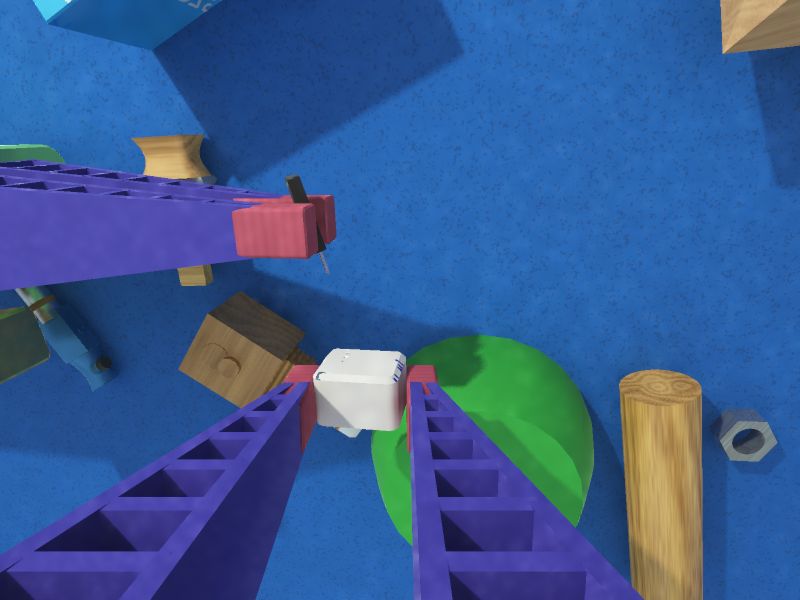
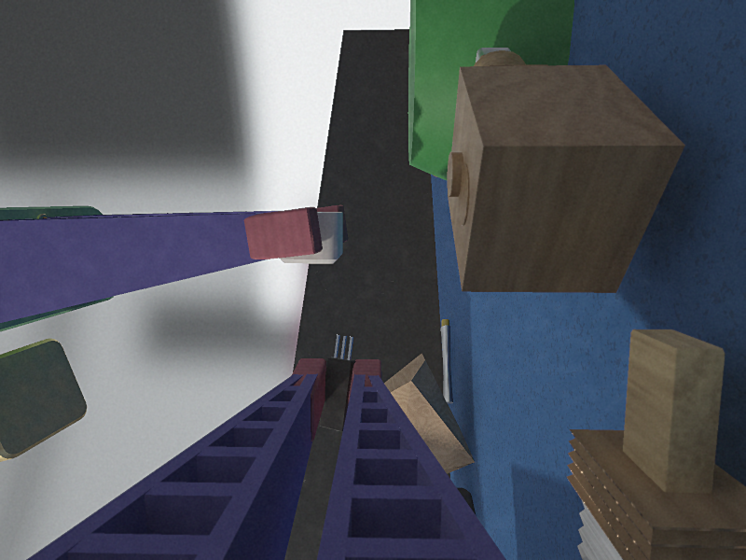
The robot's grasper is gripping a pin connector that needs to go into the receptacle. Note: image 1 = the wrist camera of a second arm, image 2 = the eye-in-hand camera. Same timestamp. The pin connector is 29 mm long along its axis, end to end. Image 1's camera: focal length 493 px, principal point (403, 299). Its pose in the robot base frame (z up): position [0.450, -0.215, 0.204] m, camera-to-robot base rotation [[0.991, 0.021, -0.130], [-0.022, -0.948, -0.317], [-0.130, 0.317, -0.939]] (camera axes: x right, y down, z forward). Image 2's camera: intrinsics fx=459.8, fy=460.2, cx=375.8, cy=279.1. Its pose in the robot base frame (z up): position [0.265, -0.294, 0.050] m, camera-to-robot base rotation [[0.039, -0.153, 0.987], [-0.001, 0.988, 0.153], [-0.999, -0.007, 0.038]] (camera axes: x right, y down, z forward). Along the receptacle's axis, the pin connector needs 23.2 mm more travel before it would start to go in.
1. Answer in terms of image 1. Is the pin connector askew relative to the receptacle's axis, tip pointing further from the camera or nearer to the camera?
Further
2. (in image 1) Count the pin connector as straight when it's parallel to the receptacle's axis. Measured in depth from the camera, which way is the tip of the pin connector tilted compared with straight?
Away from the camera
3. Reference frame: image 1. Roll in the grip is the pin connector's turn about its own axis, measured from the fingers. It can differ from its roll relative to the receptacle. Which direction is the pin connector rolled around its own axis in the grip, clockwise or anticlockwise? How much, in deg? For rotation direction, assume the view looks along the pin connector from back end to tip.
Anticlockwise, 27°
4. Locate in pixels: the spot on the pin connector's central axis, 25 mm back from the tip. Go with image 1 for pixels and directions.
(296, 191)
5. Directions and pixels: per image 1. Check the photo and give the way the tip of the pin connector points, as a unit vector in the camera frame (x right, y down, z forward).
[0.28, 0.88, 0.38]
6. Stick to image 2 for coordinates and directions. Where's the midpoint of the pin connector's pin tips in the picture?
(345, 335)
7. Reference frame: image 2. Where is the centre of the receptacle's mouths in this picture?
(318, 261)
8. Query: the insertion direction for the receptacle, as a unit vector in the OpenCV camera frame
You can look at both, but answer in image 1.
[0.02, 0.94, 0.33]
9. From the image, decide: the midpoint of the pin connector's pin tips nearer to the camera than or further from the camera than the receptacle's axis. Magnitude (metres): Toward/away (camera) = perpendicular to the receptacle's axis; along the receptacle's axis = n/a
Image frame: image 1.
Further, 0.011 m
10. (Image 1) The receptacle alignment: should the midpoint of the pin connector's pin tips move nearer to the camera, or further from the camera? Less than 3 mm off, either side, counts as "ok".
Nearer
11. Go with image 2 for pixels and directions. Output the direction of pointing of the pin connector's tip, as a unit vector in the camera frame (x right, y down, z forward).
[0.12, -0.99, 0.10]
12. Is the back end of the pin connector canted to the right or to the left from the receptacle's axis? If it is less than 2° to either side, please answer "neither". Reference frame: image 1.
Left
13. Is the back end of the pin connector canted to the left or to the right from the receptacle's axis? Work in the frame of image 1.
Left
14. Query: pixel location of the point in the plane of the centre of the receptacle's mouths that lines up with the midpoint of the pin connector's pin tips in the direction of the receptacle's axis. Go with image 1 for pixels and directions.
(332, 342)
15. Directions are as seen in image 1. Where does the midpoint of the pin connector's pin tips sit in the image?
(327, 271)
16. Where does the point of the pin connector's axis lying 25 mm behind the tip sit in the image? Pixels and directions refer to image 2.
(335, 414)
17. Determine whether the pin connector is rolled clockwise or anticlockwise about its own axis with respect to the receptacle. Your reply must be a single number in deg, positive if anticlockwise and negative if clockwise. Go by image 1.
27
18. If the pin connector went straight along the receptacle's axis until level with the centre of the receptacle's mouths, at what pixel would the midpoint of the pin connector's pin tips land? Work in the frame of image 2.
(345, 264)
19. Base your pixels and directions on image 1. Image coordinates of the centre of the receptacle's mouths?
(345, 357)
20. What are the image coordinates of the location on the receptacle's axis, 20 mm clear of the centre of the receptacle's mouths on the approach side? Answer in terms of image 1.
(341, 292)
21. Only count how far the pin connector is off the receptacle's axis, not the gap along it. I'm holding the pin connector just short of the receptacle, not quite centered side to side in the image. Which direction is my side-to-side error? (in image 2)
Rightward.
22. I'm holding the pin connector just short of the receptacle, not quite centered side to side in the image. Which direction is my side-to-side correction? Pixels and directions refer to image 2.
Leftward.
